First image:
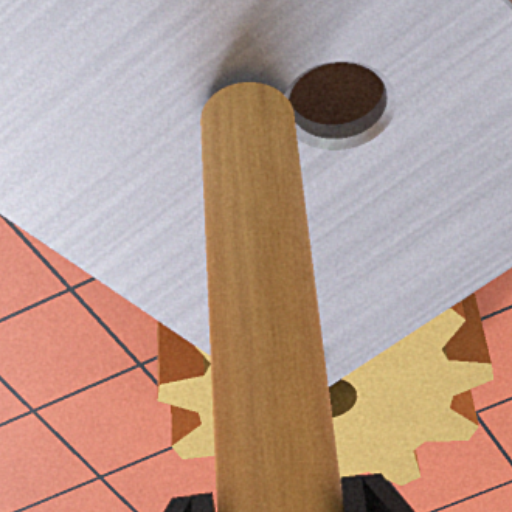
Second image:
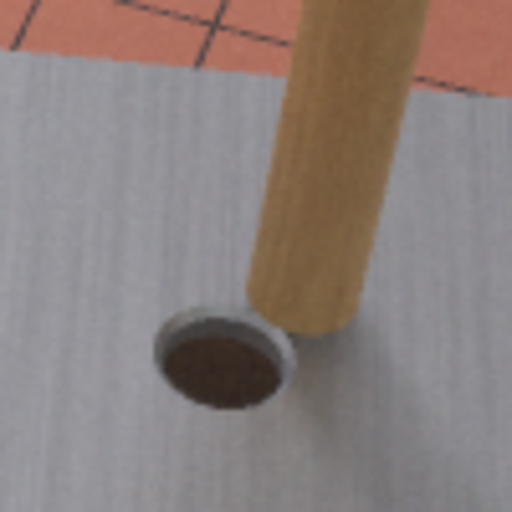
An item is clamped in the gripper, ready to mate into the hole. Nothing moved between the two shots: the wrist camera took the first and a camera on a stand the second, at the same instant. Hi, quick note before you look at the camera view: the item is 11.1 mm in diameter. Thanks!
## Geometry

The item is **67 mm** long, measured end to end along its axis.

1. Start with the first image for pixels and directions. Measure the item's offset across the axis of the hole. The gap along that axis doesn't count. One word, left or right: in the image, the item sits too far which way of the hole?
left
